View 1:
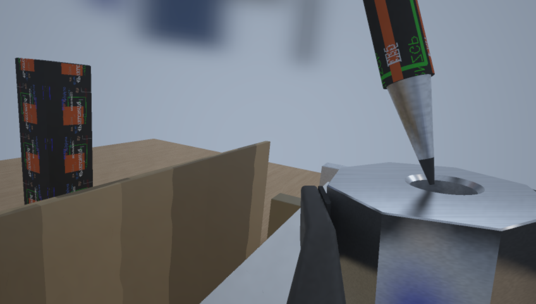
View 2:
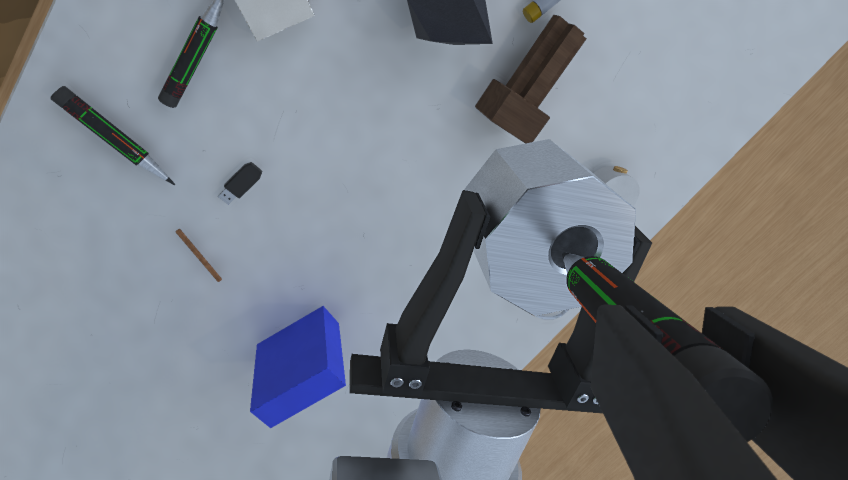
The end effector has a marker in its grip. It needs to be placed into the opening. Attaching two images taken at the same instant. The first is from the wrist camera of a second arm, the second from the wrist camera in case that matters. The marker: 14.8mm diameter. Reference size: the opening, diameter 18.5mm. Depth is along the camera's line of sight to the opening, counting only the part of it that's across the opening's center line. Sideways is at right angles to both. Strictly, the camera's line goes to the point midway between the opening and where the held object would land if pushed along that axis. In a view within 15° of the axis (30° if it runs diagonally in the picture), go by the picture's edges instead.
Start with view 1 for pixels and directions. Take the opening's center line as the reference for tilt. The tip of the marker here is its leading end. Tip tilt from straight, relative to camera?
6° toward the camera.
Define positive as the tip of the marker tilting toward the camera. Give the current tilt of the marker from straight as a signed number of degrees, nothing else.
6
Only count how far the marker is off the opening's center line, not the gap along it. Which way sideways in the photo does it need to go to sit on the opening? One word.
right
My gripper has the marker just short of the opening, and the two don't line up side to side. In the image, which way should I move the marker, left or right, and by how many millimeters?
Right, 3 mm
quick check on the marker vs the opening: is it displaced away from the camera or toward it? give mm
toward the camera, 4 mm
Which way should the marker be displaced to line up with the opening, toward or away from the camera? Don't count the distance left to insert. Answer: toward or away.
away
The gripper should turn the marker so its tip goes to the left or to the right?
So the tip goes to the left.
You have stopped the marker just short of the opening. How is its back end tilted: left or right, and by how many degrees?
Left, 17°
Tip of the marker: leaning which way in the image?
Right
